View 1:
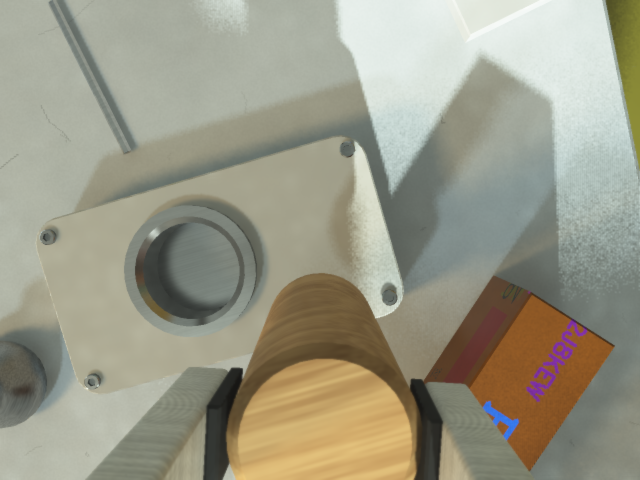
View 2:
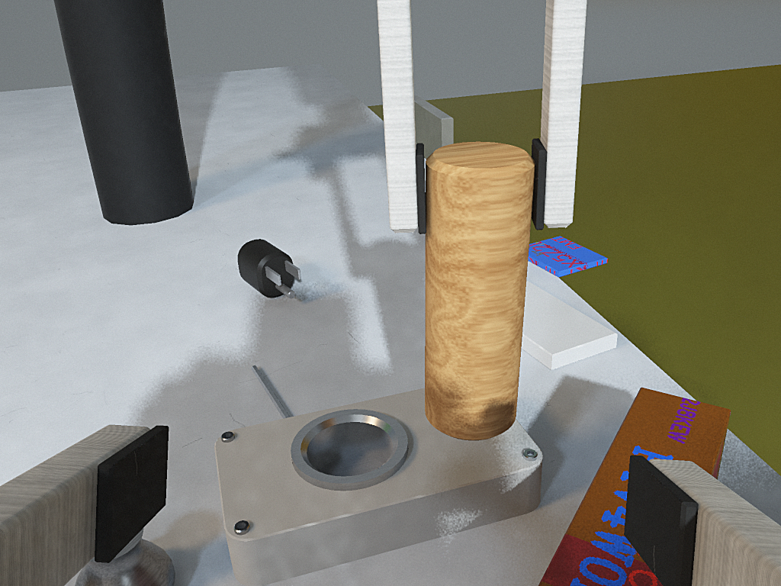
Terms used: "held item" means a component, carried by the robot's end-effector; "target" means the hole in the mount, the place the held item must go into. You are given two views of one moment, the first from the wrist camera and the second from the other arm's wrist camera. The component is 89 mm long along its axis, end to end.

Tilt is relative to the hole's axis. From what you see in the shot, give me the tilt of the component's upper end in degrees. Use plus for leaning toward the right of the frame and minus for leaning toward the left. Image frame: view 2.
2°

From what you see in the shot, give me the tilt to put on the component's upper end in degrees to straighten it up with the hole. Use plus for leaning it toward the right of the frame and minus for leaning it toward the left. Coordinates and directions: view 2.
-2°

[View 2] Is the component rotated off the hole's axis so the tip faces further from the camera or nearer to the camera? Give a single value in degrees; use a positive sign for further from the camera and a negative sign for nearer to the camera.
1

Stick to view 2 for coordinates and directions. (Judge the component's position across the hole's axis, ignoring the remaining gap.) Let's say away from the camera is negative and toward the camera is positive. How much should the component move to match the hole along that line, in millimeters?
-13 mm

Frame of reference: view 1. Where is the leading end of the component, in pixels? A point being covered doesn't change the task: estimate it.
(320, 323)

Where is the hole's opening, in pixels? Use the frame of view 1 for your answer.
(189, 271)

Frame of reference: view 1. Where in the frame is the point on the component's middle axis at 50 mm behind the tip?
(322, 372)

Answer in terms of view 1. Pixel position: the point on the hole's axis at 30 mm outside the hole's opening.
(164, 283)

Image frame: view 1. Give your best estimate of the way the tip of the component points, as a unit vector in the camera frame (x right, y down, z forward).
[-0.01, -0.07, 1.00]

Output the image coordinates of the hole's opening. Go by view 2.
(349, 443)

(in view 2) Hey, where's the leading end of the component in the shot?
(470, 415)

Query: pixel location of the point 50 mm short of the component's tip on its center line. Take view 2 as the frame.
(475, 280)

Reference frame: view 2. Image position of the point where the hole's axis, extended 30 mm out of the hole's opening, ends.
(342, 373)

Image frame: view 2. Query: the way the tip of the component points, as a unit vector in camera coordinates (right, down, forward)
[0.02, 0.89, 0.46]

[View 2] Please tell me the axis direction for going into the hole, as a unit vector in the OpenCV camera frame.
[0.05, 0.90, 0.44]

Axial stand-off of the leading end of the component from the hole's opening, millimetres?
19 mm

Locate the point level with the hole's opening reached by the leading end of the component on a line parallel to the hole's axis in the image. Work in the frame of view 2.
(470, 461)

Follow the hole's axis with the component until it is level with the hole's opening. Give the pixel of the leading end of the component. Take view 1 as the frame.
(321, 312)
